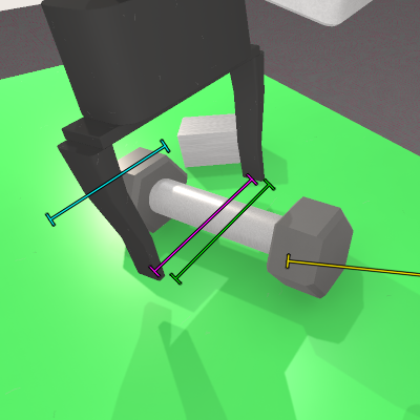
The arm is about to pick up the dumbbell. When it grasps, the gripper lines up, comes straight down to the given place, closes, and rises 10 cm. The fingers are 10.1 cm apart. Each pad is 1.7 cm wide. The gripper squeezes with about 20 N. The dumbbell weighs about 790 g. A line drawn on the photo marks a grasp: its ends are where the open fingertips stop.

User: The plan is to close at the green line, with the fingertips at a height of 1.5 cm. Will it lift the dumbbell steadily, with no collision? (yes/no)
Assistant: yes
